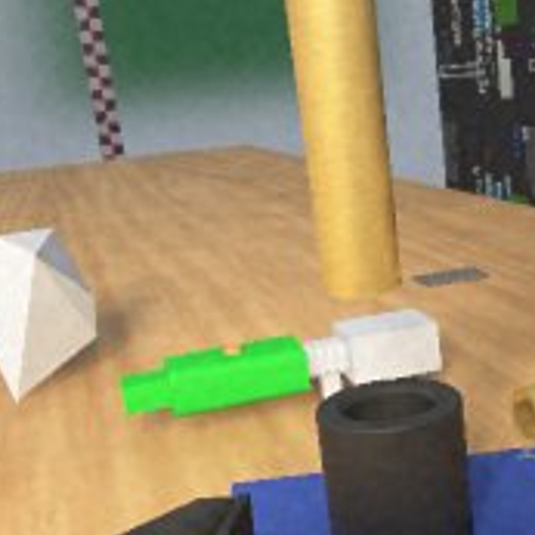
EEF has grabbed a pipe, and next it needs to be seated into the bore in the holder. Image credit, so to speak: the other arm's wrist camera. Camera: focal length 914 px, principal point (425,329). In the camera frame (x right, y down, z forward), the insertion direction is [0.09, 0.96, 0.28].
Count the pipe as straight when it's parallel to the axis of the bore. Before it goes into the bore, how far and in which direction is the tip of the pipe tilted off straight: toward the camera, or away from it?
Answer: 7° away from the camera
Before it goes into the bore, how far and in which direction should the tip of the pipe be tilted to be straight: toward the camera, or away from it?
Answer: 7° toward the camera
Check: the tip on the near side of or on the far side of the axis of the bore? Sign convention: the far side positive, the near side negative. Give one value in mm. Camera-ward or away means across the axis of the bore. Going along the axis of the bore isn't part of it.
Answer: -5.8
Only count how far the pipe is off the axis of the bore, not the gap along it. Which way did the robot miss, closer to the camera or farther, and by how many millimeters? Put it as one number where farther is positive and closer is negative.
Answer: -5.8 mm
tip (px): (362,284)
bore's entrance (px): (388,401)
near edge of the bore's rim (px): (390,418)
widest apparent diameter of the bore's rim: 90 px
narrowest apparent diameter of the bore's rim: 31 px
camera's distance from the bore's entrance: 14.8 cm
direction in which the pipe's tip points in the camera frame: [0.08, 0.92, 0.39]
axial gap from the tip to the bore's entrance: 21.0 mm
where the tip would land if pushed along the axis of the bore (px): (376,416)
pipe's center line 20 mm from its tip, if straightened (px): (347,148)
